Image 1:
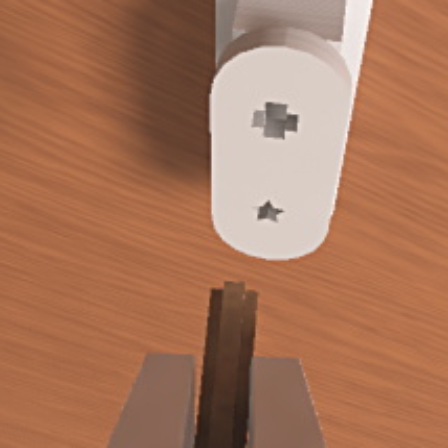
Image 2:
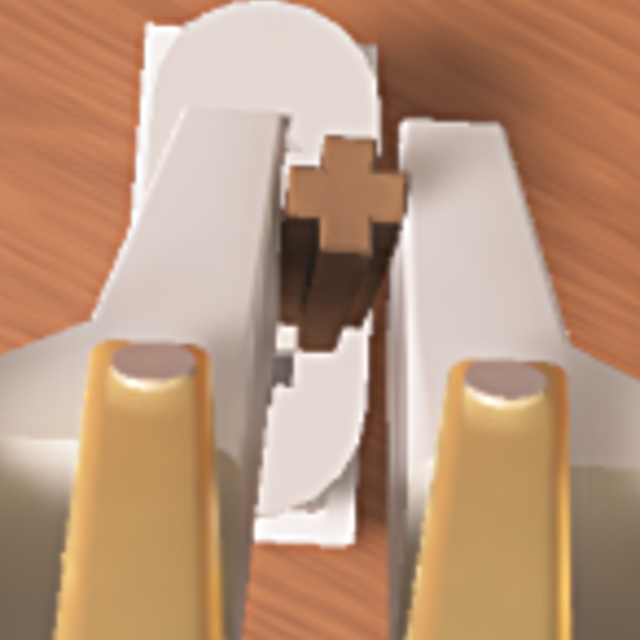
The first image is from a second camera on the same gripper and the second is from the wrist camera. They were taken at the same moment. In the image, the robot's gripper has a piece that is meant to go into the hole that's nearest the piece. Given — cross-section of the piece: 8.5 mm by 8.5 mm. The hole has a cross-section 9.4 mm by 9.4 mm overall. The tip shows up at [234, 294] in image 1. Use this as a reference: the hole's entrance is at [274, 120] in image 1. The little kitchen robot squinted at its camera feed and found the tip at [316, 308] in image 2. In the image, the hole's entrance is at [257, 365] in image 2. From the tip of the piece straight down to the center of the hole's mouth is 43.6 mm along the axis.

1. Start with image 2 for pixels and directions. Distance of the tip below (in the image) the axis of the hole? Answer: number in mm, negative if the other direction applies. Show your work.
Tip at [316, 308], hole at [257, 365]
Gap along the axis ≈ 43.6 mm
Pushed straight in, it lands at [278, 371]
Its miss has a component of 5.7 px down in the image
Scale that way ≈ 8.3 px/mm
Offset = 5.7 / 8.3 = 0.7 mm
Final answer: 0.7
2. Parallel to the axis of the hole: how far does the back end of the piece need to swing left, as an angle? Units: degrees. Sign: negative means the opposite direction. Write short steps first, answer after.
Tip at [316, 308]
30 mm back along its center line: [337, 235]
If it were straight, that would be at [357, 242]
The difference has a component of 20.5 px left
At about 12.79 px/mm, that's 20.5 / 12.79 = 1.6 mm
Its back end leans asin(1.6 / 30) = 3° that way, so its tip points right
Final answer: -3
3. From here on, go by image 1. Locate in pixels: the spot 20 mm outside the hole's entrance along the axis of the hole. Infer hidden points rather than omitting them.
[263, 196]
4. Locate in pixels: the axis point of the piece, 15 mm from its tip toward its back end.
[227, 366]
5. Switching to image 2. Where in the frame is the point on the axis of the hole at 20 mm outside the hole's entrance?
[270, 339]
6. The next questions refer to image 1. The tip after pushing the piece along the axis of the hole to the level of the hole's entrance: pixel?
[262, 117]
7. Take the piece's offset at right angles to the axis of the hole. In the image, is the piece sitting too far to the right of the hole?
No
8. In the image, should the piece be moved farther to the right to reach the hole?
Yes
